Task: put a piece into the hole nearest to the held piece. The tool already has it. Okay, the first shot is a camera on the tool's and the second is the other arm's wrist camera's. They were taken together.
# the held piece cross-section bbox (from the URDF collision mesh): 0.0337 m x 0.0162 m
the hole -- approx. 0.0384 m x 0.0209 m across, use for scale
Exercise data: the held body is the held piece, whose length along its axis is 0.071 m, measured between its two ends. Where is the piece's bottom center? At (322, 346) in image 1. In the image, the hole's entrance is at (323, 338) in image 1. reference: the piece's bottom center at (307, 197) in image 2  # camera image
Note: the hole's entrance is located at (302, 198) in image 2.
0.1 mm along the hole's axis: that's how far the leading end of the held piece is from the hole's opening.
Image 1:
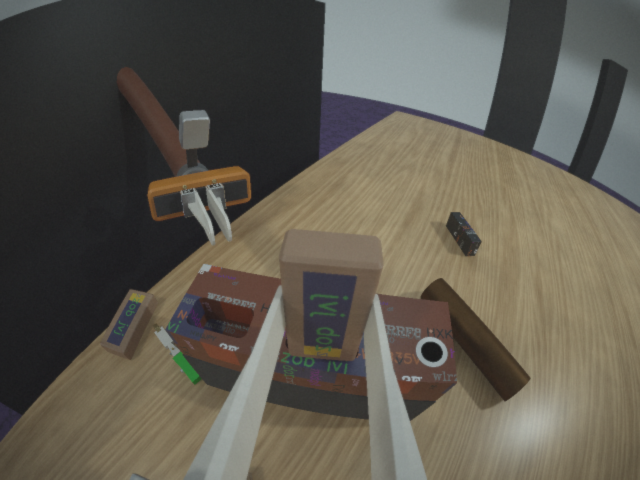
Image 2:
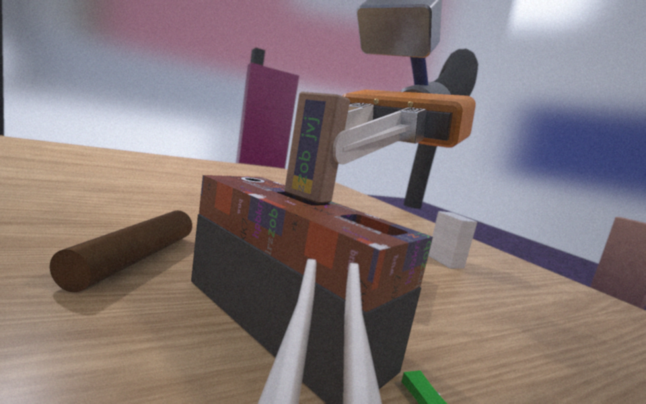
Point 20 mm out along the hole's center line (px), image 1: (325, 318)
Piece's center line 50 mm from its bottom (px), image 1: (328, 285)
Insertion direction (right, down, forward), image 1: [-0.04, 0.76, 0.65]
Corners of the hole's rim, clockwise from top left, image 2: (274, 191), (295, 191), (332, 204), (311, 205)
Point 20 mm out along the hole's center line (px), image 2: (307, 169)
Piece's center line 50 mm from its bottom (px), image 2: (319, 126)
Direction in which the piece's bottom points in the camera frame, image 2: [-0.17, 0.97, 0.19]
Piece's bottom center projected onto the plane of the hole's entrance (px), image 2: (307, 197)
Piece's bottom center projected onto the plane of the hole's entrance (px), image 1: (322, 346)
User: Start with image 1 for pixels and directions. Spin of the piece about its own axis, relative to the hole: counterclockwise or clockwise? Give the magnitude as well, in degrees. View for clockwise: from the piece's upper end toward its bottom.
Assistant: Counterclockwise, 5°
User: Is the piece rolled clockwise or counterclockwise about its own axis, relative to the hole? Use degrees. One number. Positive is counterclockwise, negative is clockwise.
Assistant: 5
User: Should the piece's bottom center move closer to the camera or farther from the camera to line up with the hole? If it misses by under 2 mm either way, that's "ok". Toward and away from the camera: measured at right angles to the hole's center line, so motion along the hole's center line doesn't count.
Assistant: Farther
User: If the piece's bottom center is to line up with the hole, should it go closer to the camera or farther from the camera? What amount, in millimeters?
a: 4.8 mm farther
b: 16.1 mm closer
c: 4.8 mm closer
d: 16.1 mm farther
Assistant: a
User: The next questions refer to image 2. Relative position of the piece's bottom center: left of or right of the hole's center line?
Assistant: Right
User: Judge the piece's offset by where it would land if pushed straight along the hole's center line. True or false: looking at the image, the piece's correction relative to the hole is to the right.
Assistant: False
